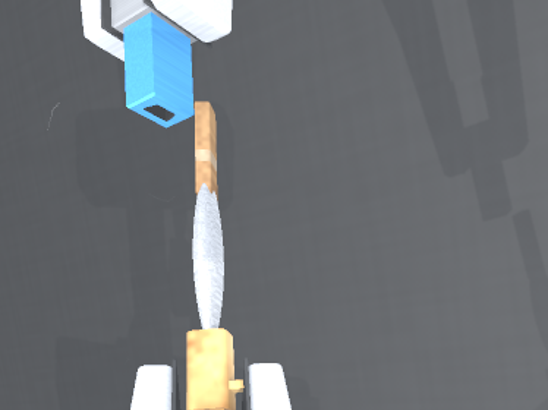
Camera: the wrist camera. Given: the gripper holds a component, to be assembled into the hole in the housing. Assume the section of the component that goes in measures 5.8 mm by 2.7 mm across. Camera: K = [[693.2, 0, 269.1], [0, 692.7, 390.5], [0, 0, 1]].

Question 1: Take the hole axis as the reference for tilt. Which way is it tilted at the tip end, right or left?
right
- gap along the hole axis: 0.3 mm
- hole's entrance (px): (160, 112)

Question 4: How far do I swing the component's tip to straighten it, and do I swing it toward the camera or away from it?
4°, toward the camera

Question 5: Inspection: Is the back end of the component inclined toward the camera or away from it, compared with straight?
The back end is inclined 4° toward the camera.
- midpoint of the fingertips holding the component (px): (210, 389)
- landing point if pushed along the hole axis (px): (205, 107)

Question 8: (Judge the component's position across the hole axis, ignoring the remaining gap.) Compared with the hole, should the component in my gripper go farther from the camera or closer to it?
It should go farther from the camera.

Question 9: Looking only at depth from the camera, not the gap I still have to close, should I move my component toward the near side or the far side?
Toward the far side.
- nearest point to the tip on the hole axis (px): (160, 114)

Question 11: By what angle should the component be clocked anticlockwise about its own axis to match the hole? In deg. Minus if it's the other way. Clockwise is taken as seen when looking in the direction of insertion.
25

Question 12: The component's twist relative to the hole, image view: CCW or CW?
CW
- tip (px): (205, 109)

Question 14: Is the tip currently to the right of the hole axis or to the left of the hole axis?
right
